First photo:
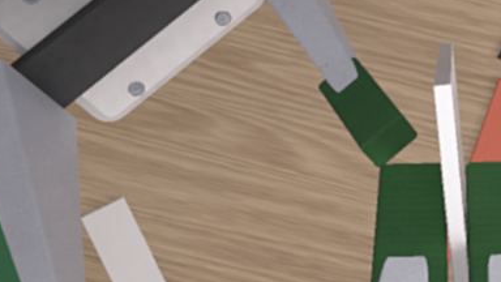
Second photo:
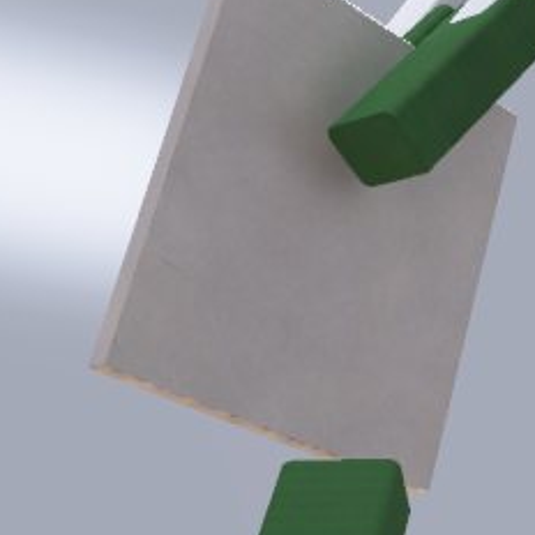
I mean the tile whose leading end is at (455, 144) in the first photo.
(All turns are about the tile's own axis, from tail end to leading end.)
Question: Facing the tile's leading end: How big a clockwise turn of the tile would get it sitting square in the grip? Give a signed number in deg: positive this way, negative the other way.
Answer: -4
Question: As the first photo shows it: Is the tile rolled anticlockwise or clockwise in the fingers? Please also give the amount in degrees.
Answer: 4 degrees anticlockwise
